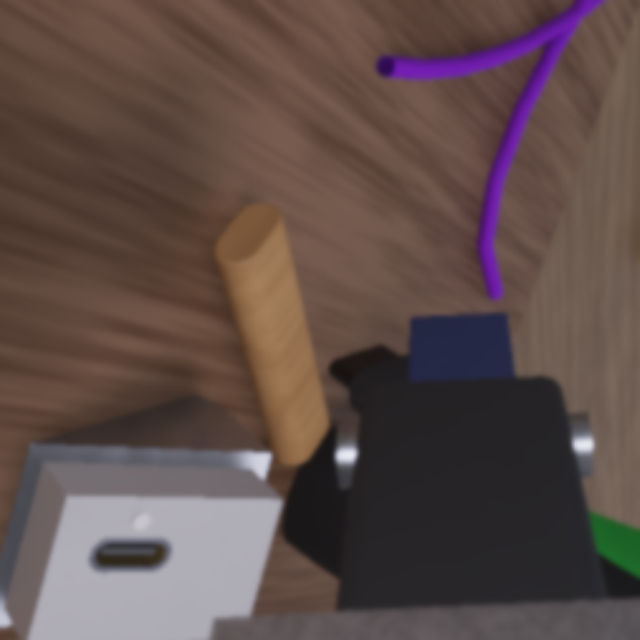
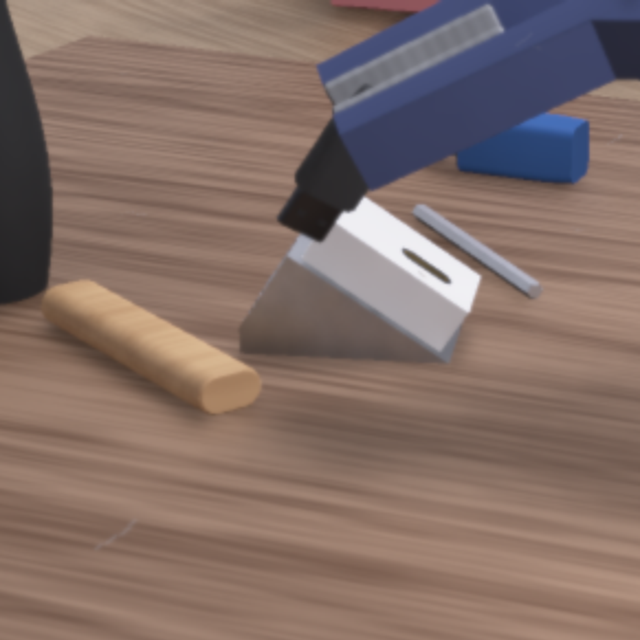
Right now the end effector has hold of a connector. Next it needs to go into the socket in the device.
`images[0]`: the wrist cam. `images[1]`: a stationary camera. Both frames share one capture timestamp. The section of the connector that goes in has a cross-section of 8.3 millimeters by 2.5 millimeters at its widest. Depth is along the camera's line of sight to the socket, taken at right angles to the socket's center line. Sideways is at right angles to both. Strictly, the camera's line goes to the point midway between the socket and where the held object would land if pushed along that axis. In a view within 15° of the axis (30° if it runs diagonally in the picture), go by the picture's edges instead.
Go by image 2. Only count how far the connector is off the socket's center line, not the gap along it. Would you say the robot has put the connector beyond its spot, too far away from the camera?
No

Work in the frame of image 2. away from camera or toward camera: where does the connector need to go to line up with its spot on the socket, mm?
away from camera, 27.4 mm

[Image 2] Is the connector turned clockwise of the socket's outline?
No.

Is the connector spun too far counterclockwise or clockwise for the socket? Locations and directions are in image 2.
Counterclockwise

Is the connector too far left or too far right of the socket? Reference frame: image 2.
left
